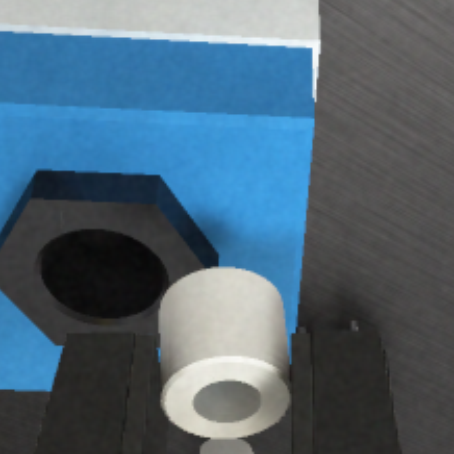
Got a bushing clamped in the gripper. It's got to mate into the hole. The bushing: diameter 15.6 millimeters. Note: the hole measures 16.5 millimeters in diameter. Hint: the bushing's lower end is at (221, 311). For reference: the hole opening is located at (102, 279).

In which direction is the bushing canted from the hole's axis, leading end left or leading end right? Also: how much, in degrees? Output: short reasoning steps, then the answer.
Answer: Leading end at (221, 311)
10 mm back along its center line: (225, 372)
If it were straight, that would be at (218, 371)
The difference has a component of 7.1 px right
At about 8.35 px/mm, that's 7.1 / 8.35 = 0.9 mm
Its back end leans asin(0.9 / 10) = 5° that way, so its leading end points left
Final answer: left, 5°

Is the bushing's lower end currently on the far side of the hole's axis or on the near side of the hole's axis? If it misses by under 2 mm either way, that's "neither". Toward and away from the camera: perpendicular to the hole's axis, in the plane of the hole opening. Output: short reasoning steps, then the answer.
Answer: Leading end at (221, 311), hole at (102, 279)
Gap along the axis ≈ 10.0 mm
Pushed straight in, it lands at (224, 257)
Its miss has a component of 37.0 px to the near side
Scale that way ≈ 5.47 px/mm
Offset = 37.0 / 5.47 = 6.8 mm
Final answer: near side
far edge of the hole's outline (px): (100, 321)
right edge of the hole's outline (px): (163, 287)
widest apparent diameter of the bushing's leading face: 123 px
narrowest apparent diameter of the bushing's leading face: 84 px
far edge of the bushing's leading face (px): (214, 351)
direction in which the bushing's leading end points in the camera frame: [-0.10, -0.78, 0.61]
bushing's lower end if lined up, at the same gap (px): (93, 333)
